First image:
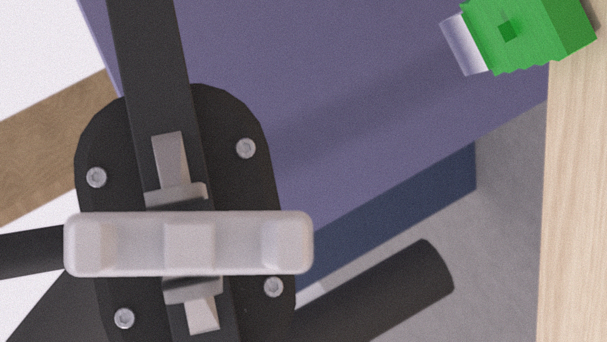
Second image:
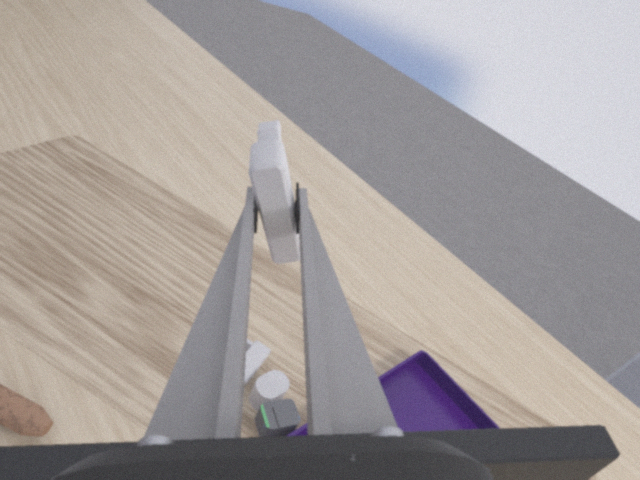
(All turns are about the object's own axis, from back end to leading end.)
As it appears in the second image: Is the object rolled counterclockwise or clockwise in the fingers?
counterclockwise
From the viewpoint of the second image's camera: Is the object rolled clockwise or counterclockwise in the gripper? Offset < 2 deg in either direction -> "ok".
counterclockwise
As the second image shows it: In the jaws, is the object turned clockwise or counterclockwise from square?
counterclockwise
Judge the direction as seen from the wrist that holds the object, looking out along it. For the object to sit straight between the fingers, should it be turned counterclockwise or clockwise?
clockwise
